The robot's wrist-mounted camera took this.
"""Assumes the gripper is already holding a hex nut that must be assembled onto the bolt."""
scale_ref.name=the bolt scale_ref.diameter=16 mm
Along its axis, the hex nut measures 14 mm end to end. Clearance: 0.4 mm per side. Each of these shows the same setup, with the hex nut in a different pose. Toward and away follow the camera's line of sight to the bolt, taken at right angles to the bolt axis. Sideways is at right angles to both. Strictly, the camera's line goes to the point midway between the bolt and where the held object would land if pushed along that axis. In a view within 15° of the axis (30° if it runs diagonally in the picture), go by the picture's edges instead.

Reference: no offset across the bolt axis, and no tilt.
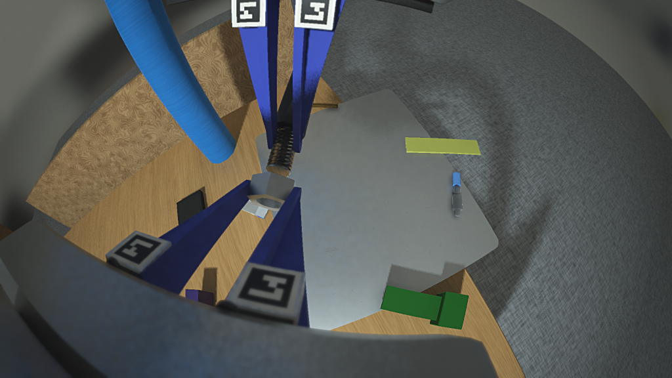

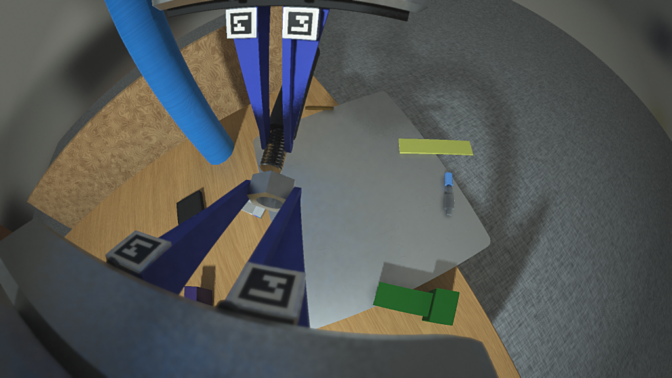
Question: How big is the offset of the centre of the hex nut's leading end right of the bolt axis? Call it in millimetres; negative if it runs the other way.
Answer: 5
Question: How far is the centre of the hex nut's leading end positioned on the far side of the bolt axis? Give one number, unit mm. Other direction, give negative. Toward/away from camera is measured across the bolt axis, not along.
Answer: -11
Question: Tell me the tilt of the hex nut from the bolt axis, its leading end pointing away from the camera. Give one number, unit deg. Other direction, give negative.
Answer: 3
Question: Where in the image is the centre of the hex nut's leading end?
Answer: (275, 182)
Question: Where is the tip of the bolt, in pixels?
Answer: (270, 170)

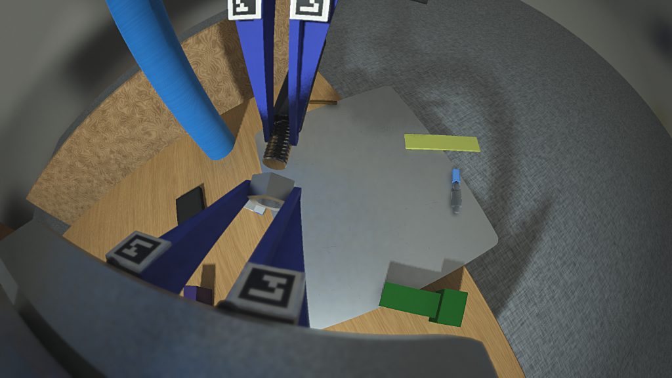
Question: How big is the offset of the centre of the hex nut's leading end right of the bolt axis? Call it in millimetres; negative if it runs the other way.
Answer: 3
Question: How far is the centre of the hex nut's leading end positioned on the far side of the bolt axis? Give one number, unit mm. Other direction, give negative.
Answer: 2
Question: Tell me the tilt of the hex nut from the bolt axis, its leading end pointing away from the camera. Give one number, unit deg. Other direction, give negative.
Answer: -1
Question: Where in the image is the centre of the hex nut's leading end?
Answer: (275, 182)
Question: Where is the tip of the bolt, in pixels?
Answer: (274, 164)

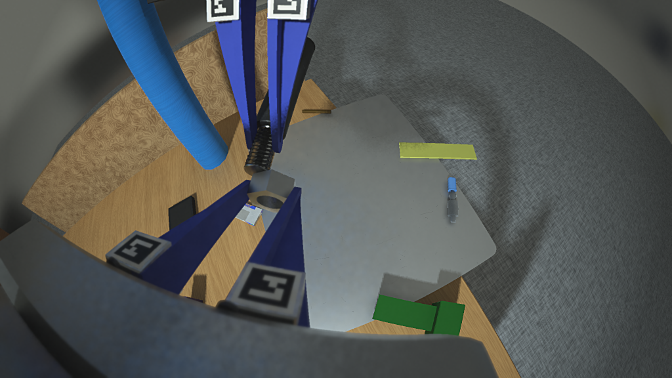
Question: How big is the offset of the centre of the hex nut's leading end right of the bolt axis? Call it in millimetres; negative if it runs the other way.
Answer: 13
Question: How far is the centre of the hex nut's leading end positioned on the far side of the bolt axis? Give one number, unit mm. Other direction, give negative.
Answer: 4
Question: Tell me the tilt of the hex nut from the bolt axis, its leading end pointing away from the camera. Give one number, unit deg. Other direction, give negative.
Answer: 4
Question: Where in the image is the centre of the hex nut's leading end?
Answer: (275, 182)
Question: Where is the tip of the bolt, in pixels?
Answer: (255, 172)
